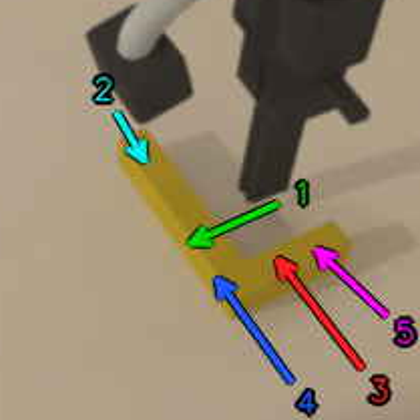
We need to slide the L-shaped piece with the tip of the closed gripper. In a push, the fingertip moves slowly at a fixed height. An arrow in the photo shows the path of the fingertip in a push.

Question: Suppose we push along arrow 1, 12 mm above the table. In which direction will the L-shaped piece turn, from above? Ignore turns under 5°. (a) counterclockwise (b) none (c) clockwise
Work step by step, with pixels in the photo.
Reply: The push goes from (276, 204) to (191, 242).
In the photo, it goes mostly left.
The center of mass is at (220, 233).
The push's line passes through the center of mass.
Pushing left, through the center of mass, slides it with almost no turn.
Answer: b
